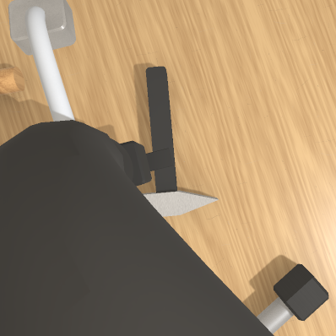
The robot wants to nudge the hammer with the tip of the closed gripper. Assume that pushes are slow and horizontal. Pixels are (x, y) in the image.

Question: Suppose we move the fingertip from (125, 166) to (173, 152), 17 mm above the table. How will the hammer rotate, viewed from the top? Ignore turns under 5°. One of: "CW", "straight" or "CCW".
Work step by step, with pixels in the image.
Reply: In the image, it goes mostly right.
The center of mass is at (164, 197).
The push's line passes above the center of mass.
Pushing right, above the center of mass, turns it clockwise.
Answer: CW
